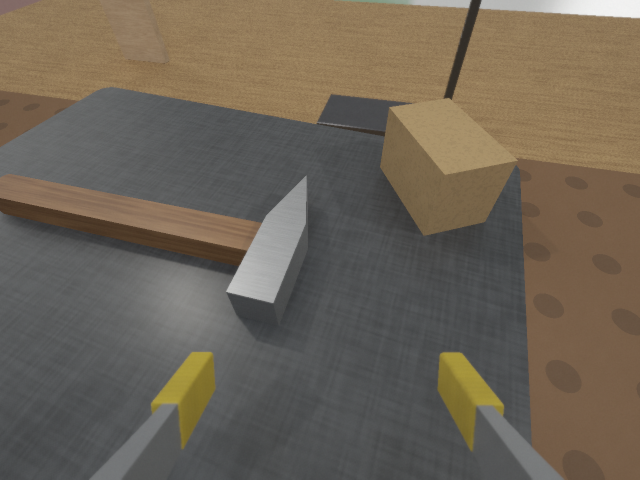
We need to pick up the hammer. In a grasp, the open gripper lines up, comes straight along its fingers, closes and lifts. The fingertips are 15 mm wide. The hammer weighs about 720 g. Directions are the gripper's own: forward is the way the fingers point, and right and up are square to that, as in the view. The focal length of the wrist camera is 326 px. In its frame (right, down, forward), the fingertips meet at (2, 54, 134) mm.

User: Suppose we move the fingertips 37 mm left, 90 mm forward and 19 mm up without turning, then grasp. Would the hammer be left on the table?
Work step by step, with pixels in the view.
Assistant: Open fingertips: (202, 270) and (338, 270)
Their height above the table: 15 mm
Way in: clear.
The fingers overlap it by 31 mm from their tips.
Width at the pads: 37 mm
Once gripped, the pads press on it head-on.
Weight: about 720 g
Center of mass: (258, 247)
The pads can hold that.
Answer: No.

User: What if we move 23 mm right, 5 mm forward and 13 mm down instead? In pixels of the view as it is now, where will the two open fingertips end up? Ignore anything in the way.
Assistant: (272, 392) and (485, 393)

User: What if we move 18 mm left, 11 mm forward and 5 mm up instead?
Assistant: (182, 347) and (388, 347)

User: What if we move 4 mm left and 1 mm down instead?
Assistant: (204, 372) and (427, 373)

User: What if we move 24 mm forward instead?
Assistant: (231, 343) and (421, 343)

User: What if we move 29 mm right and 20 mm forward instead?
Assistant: (289, 348) and (486, 348)

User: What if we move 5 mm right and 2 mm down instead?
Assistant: (227, 374) and (451, 375)
